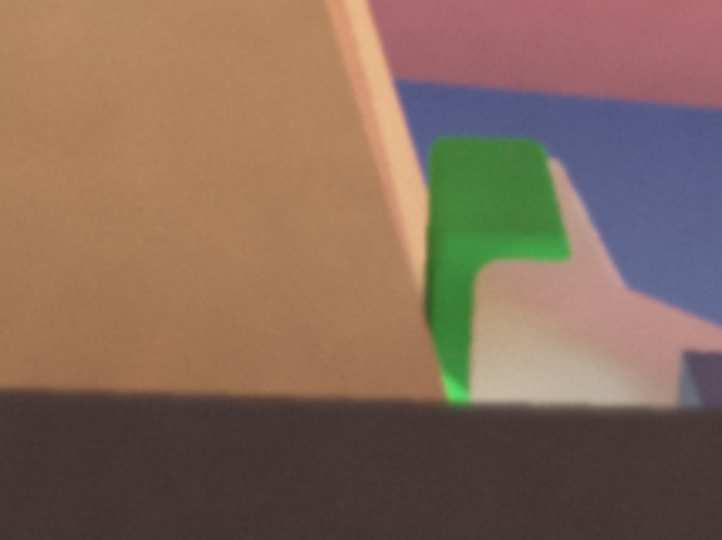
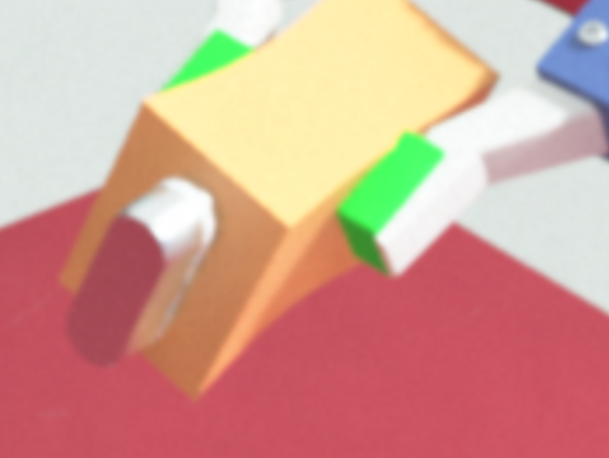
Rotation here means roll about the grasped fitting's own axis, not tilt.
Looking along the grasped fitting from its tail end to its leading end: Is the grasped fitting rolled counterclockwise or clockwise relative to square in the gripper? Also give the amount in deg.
Counterclockwise, 19 degrees
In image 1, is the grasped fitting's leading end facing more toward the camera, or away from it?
Away
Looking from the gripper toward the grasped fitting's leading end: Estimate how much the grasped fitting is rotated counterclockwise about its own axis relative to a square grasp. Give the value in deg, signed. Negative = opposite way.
19
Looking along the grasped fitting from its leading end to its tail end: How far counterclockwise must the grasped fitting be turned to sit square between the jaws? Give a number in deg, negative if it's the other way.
19
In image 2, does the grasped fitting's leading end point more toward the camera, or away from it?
Toward
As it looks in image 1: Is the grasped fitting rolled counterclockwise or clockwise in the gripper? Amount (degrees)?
Counterclockwise, 19 degrees
